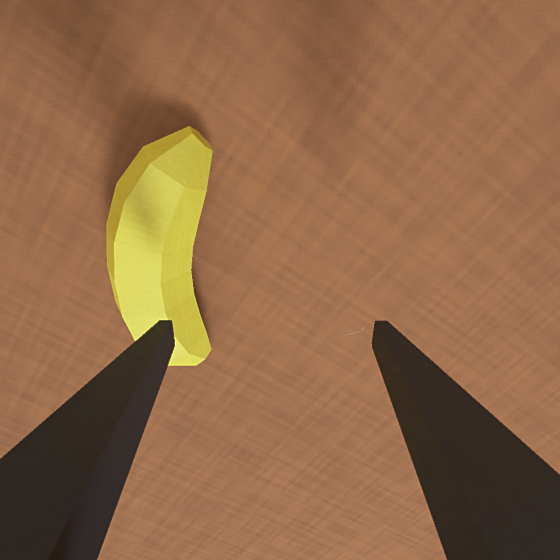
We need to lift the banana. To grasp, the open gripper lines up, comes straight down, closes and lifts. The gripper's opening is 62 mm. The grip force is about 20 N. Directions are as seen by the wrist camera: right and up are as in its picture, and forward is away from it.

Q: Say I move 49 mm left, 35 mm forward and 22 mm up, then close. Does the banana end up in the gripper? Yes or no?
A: Yes

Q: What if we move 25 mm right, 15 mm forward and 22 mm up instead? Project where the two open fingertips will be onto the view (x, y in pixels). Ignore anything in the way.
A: [257, 262] and [433, 263]

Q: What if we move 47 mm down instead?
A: [173, 483] and [373, 483]
